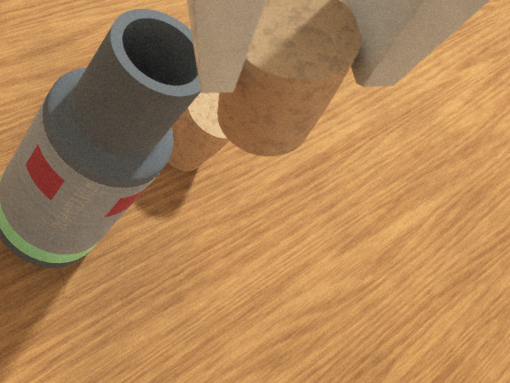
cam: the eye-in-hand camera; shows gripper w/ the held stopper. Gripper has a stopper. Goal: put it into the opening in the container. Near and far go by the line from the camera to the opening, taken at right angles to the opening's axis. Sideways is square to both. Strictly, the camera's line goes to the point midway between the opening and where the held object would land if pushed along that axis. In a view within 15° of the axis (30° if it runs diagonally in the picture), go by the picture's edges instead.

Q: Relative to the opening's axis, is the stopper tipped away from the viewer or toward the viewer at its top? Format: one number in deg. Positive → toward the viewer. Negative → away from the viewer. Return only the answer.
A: 15
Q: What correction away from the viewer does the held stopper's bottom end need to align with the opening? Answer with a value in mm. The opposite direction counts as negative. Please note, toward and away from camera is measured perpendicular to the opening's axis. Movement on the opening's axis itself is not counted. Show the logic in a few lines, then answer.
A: Lower end at [263, 118], opening at [161, 50]
Gap along the axis ≈ 19.6 mm
Pushed straight in, it lands at [214, 167]
Its miss has a component of 58.0 px toward the viewer
Scale that way ≈ 2.89 px/mm
Offset = 58.0 / 2.89 = 20.1 mm
Final answer: 20.1
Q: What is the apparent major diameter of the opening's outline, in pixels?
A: 86
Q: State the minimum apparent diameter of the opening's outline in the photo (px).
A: 56
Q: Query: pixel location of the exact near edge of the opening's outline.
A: [141, 72]
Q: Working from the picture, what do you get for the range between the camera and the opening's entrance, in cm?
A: 17.9 cm
